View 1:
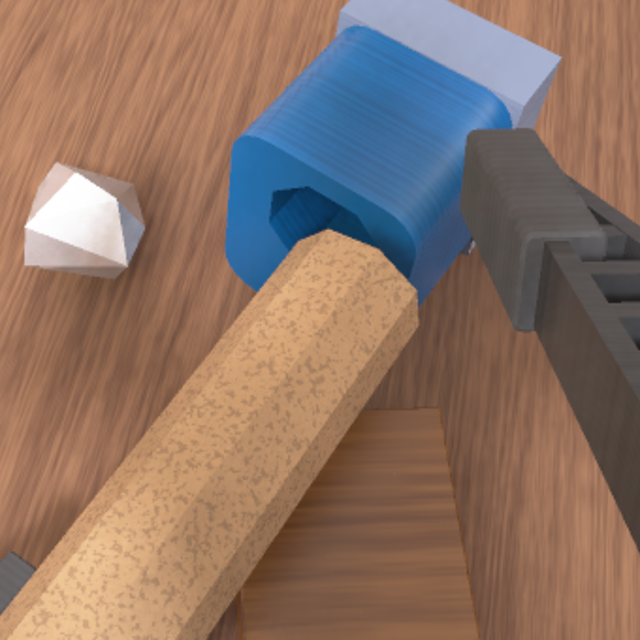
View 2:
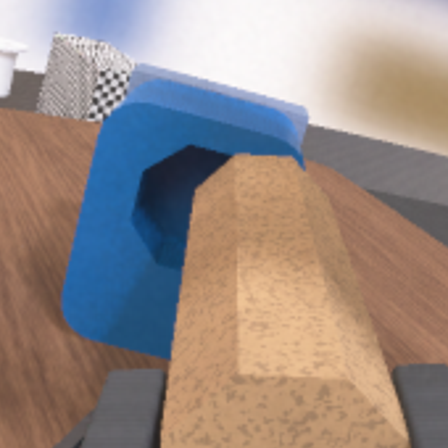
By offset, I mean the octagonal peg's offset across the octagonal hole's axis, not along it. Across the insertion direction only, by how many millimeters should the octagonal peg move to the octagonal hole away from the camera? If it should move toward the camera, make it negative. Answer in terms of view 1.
+9 mm
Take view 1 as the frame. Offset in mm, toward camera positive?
9 mm
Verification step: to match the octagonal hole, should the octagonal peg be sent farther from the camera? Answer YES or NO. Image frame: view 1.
YES
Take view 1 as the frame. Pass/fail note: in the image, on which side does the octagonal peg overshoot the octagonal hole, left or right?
Right
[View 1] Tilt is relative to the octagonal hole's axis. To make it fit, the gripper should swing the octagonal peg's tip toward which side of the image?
Right
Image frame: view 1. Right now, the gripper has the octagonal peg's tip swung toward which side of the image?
Left
